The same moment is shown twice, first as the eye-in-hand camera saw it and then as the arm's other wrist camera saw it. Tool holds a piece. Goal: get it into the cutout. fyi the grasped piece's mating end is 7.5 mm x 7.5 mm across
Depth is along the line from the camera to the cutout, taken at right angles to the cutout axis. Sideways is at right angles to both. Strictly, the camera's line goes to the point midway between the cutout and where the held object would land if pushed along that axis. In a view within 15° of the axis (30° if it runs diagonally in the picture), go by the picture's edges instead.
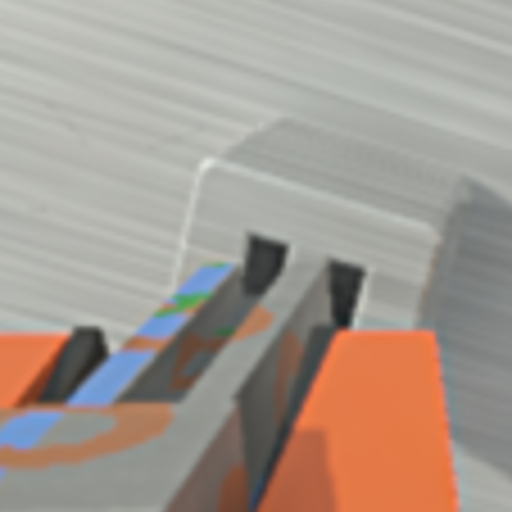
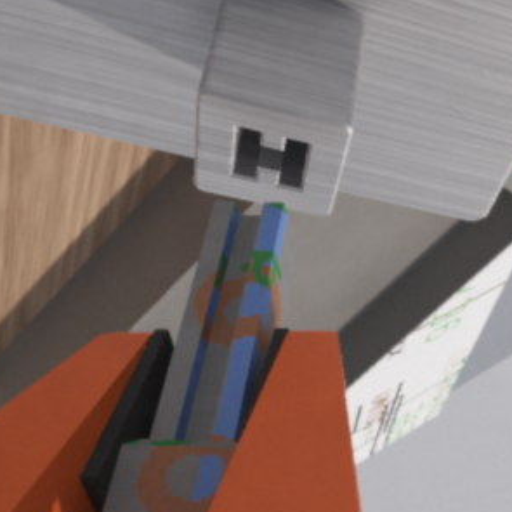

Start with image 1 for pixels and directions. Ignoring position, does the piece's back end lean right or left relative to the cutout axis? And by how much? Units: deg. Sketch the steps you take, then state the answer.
Tip at [271, 320]
20 mm back along its center line: [188, 435]
If it were straight, that would be at [176, 429]
The difference has a component of 10.4 px right
At about 20.01 px/mm, that's 10.4 / 20.01 = 0.5 mm
Its back end leans asin(0.5 / 20) = 1° that way, so its tip points left
So: 1° right

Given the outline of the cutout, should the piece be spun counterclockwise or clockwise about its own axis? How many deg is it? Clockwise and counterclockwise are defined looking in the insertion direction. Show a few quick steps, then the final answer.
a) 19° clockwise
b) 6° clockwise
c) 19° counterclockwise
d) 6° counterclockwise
Across its tip, its midline runs from [210, 321] to [332, 318]
Matched to the cutout, that would run from [211, 303] to [330, 337]
So it's rolled about 19° counterclockwise
So: a

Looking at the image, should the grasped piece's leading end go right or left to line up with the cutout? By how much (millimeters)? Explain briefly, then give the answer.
Tip at [271, 320], cutout at [294, 307]
Gap along the axis ≈ 8.1 mm
Pushed straight in, it lands at [300, 287]
Its miss has a component of 7.7 px right
Scale that way ≈ 14.82 px/mm
Offset = 7.7 / 14.82 = 0.5 mm
So: 0.5 mm left

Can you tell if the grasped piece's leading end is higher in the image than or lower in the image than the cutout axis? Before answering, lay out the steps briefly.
Tip at [271, 320], cutout at [294, 307]
Gap along the axis ≈ 8.1 mm
Pushed straight in, it lands at [300, 287]
Its miss has a component of 20.6 px up in the image
Scale that way ≈ 14.2 px/mm
Offset = 20.6 / 14.2 = 1.5 mm
So: Higher
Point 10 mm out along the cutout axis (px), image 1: [258, 350]
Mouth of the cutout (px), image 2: [269, 160]
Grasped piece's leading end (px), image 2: [258, 223]
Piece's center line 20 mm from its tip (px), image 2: [222, 377]
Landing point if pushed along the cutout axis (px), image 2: [268, 169]
